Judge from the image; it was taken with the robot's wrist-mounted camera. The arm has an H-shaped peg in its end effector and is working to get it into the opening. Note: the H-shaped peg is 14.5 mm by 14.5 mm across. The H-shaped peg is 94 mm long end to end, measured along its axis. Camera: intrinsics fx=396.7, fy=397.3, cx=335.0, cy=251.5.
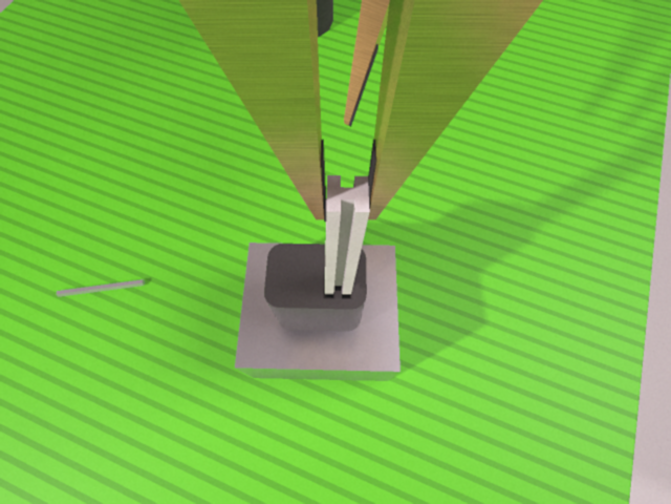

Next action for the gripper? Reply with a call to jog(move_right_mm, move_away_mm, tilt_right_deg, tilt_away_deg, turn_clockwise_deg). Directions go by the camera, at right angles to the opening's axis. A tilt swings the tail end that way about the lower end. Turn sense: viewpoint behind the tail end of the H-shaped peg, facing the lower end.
jog(0.0, 0.1, -2, 0, 1)
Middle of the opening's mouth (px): (337, 285)
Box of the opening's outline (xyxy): [324, 272, 350, 297]
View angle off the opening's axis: 18°
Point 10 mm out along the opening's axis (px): (338, 279)
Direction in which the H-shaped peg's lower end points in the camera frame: [-0.03, 0.39, 0.92]
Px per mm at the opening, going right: 1.7
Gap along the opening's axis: 7.3 mm
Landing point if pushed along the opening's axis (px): (337, 285)
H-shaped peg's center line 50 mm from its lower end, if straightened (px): (338, 244)
